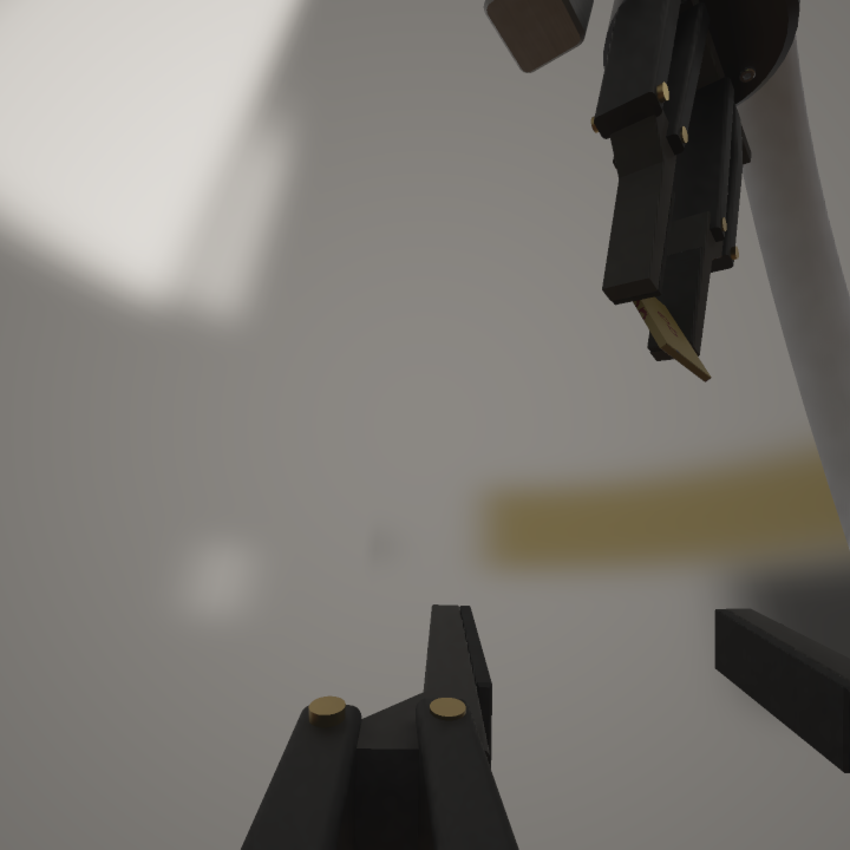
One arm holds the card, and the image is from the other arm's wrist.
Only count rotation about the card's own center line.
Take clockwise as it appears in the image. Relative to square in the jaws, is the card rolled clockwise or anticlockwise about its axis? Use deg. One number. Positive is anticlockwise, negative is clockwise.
+10
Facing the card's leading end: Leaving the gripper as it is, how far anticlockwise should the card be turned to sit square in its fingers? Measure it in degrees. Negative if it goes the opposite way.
-10
